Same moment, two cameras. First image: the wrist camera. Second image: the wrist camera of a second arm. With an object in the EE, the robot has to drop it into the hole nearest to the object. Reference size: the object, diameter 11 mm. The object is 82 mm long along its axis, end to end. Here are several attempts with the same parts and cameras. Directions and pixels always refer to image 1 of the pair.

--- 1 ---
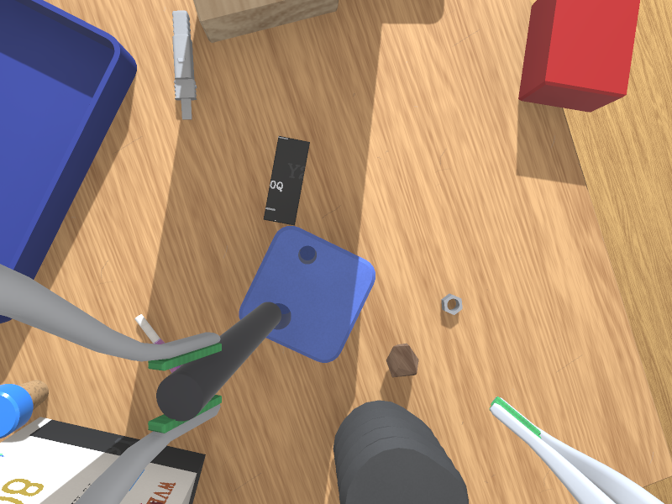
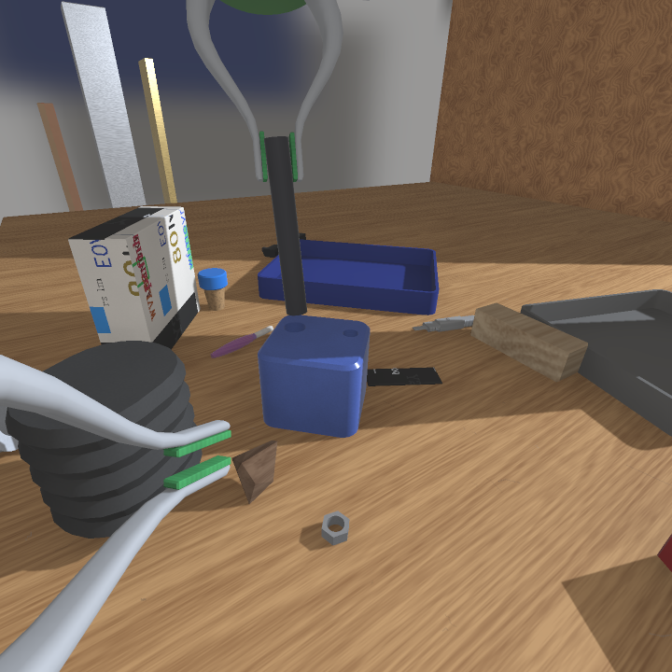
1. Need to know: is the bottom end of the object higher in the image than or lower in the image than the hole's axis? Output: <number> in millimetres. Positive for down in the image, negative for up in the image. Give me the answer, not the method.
-2

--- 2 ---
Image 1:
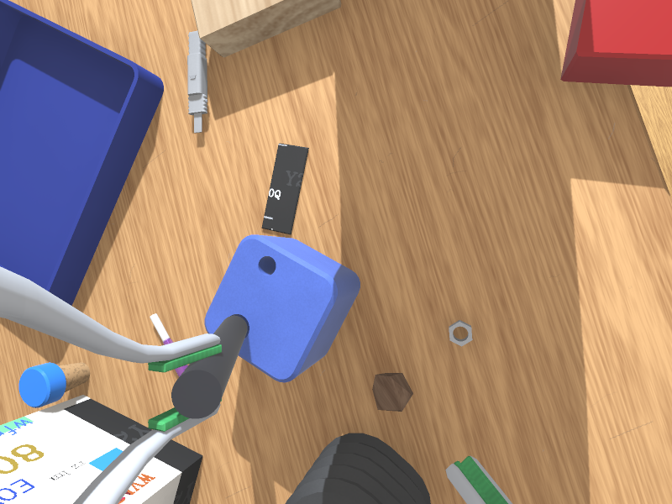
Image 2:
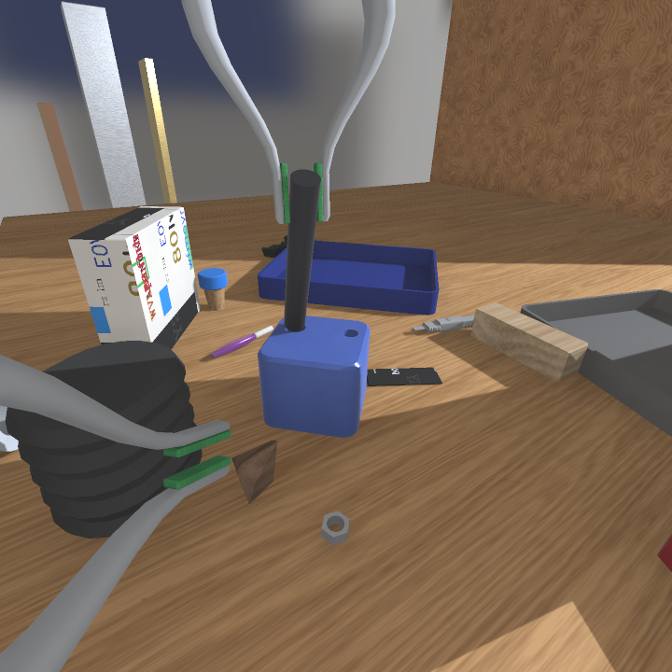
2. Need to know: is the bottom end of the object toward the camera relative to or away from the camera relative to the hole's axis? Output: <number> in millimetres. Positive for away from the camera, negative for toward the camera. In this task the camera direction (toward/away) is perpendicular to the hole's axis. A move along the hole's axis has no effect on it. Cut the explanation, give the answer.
0

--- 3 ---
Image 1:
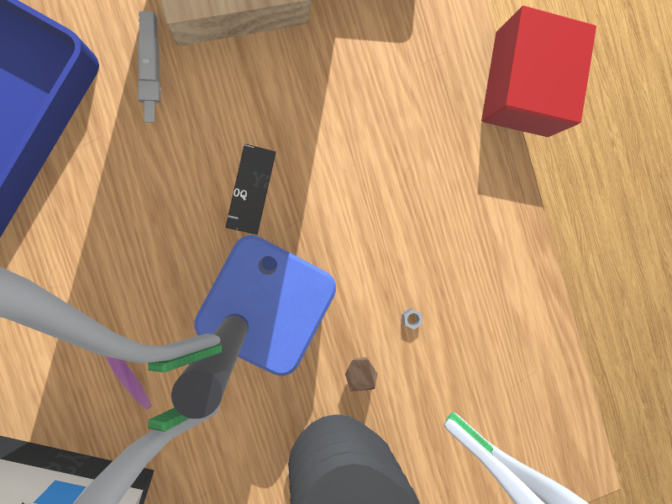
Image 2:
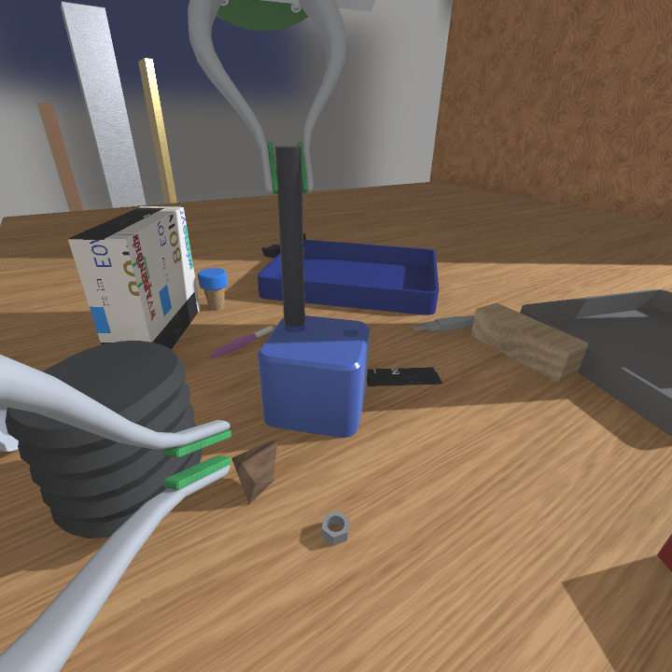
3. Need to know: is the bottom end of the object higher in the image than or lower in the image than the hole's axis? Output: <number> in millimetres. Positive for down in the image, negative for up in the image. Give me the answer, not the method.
0
